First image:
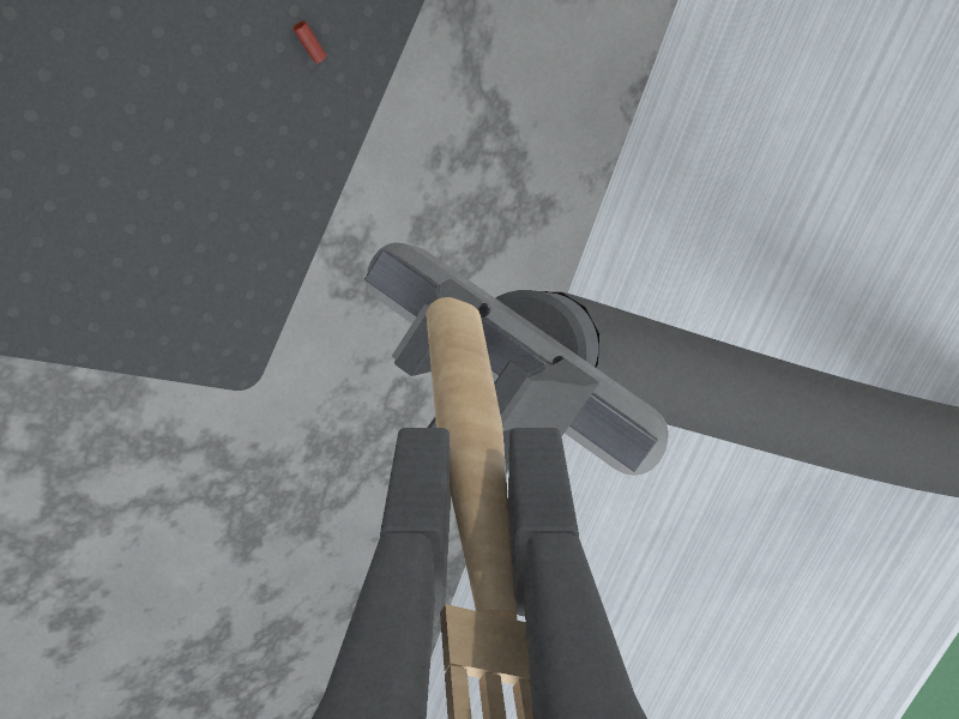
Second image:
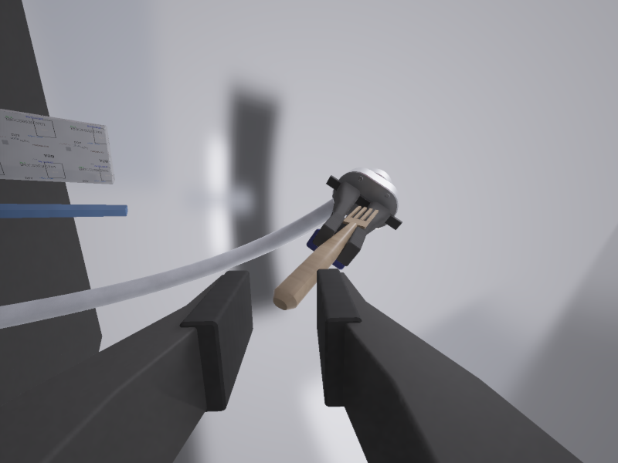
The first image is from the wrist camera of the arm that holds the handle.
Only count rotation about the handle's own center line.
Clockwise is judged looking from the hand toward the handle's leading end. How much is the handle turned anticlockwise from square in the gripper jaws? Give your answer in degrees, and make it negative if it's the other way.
-26
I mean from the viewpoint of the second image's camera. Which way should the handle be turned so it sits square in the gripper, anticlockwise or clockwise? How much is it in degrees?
26 deg clockwise
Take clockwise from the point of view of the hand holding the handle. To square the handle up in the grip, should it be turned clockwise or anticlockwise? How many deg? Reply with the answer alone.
26 deg anticlockwise
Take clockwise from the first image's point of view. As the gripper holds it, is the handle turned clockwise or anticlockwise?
clockwise
